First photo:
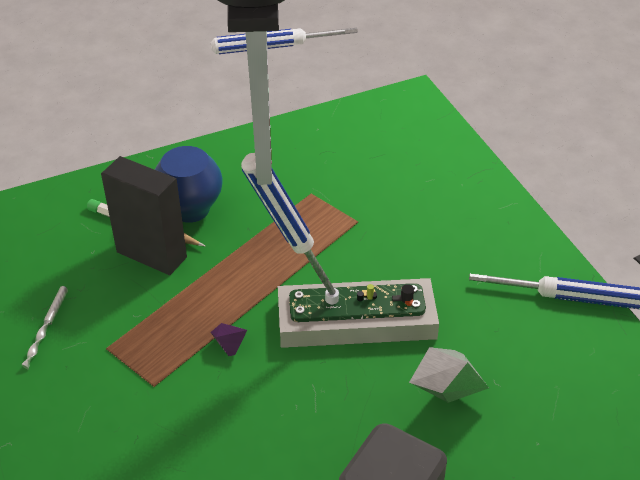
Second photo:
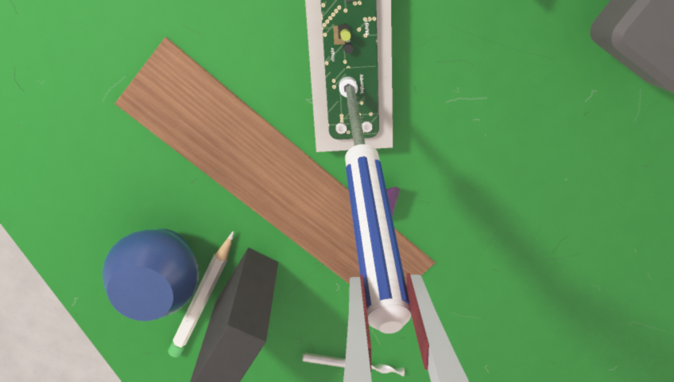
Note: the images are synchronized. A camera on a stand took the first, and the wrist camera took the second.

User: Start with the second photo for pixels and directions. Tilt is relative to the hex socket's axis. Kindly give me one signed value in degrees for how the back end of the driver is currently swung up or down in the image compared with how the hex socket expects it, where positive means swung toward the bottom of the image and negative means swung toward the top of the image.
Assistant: +21°

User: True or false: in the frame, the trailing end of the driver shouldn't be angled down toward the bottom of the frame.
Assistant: True

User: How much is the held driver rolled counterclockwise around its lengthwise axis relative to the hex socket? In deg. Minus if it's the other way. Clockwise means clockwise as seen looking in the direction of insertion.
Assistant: -1
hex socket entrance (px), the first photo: (332, 292)
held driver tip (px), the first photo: (332, 292)
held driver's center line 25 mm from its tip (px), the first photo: (315, 265)
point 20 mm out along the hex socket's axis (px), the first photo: (332, 267)
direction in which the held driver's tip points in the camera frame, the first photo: [0.36, 0.61, 0.70]
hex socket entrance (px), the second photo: (348, 88)
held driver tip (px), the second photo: (350, 88)
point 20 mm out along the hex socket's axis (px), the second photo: (350, 100)
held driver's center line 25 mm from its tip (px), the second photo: (356, 125)
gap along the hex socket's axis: 0.8 mm
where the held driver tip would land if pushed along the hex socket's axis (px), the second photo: (350, 88)
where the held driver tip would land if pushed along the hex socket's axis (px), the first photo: (332, 293)

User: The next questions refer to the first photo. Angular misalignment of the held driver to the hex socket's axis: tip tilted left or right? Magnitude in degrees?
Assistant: 21° right

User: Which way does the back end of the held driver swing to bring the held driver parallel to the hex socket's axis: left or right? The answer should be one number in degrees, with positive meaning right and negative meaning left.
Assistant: 21
